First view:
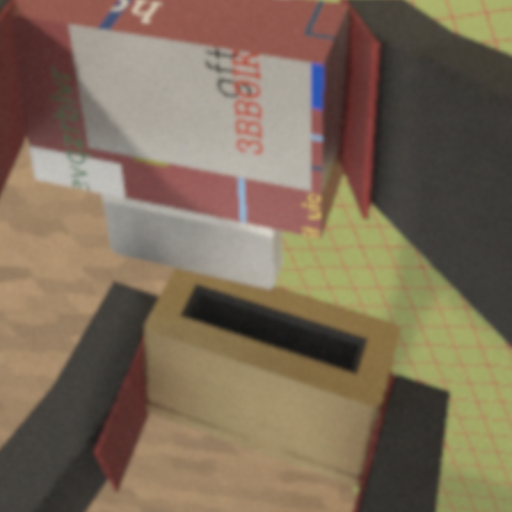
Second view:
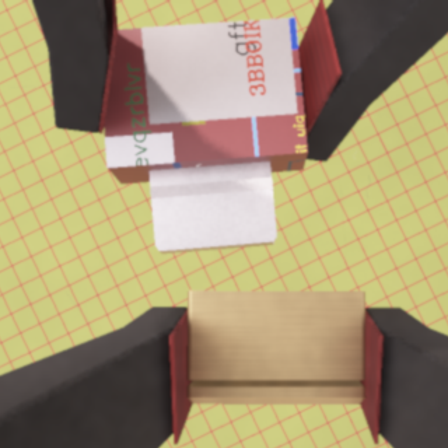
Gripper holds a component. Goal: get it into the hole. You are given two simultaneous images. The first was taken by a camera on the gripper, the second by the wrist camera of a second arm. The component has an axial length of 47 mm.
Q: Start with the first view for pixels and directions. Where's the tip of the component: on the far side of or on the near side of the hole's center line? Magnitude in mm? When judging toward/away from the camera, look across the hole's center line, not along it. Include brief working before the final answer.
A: The first view: tip at [196, 260], hole at [273, 327]
The second view: tip at [217, 247], hole at [276, 294]
Let g be the gap along the axis, d the offset away from the first view's camera, and s the offset to the right in the first view
s ≈ -12.8 mm
In the first view it looks 8.4 mm out along the axis: 0.6 g + 0.8 d + 0.05 s = 8.4
In the second view it looks 10.3 mm out along the axis: 1.0 g - 0.08 d - 0.02 s = 10.3
Solving: g = 10.3 mm, d = 3.6 mm
Final answer: 3.6 mm to the far side
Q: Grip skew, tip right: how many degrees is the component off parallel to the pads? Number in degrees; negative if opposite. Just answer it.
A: 5
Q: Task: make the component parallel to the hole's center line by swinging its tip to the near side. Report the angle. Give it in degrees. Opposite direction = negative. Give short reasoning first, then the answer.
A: If it were straight, the component would be seen about 40° from end-on
It's seen about 42° from end-on
Its tail end leans 42 - 40 = 2° to the far side, so its tip points to the near side
Final answer: -2
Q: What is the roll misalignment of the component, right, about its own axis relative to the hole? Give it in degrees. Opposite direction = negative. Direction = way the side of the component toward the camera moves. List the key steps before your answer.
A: Across its tip, its midline runs from [121, 243] to [274, 278]
Matched to the hole, that would run from [122, 242] to [273, 280]
So it's rolled about 2° right
Final answer: 2
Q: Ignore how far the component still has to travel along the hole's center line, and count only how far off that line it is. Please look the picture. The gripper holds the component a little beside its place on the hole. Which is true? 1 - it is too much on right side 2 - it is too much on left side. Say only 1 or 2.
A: 2
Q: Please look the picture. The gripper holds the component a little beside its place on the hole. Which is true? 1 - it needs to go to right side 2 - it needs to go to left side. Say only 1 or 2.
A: 1
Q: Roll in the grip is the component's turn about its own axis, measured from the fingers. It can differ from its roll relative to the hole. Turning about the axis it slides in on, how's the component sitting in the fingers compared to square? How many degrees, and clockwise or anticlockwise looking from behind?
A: 20 degrees clockwise
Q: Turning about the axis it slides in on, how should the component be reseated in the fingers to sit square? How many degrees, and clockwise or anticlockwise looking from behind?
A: 20 degrees anticlockwise
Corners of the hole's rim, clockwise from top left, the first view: [199, 289], [360, 341], [352, 367], [187, 313]
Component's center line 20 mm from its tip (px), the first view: [187, 165]
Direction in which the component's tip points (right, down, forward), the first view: [0.05, 0.81, 0.58]
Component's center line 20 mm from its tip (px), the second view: [209, 159]
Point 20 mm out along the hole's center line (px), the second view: [277, 205]
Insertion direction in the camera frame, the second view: [0.00, 1.00, -0.02]
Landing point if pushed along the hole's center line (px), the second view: [217, 294]
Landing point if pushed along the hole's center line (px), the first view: [194, 303]
